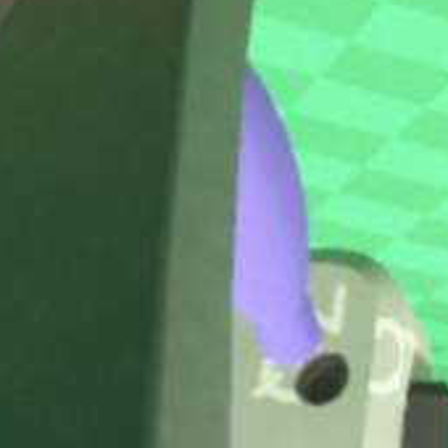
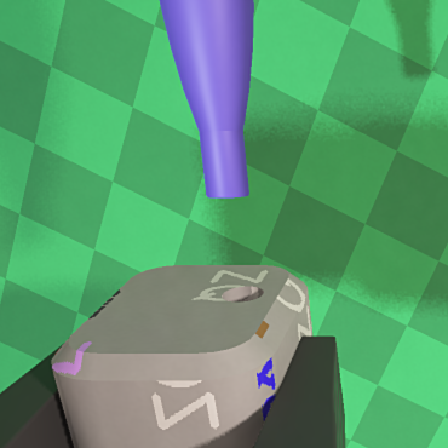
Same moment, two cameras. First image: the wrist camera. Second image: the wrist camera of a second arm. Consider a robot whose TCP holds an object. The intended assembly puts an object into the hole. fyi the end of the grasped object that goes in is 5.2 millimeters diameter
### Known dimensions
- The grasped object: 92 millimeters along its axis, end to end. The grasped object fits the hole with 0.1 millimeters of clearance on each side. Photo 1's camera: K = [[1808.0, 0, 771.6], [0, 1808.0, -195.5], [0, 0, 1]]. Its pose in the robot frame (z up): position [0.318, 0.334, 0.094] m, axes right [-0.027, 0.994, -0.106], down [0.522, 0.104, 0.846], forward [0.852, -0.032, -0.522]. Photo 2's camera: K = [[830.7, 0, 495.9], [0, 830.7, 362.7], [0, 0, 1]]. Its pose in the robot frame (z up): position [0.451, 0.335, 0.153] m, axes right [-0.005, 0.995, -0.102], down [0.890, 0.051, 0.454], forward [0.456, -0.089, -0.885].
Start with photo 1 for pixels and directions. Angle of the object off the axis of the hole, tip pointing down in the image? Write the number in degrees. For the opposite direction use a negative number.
11
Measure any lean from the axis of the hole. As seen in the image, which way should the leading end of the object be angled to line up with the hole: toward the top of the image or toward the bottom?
top
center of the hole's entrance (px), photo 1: (320, 376)
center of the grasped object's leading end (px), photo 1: (292, 339)
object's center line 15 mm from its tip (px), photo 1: (257, 257)
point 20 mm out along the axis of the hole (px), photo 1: (275, 318)
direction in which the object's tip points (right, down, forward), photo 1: [-0.01, 0.67, 0.74]
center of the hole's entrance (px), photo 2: (242, 294)
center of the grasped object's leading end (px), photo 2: (228, 196)
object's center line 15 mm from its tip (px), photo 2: (214, 68)
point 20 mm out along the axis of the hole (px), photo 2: (219, 140)
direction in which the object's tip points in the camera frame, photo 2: [0.02, 0.96, 0.29]
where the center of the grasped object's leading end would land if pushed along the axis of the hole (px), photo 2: (243, 293)
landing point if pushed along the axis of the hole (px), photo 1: (320, 375)
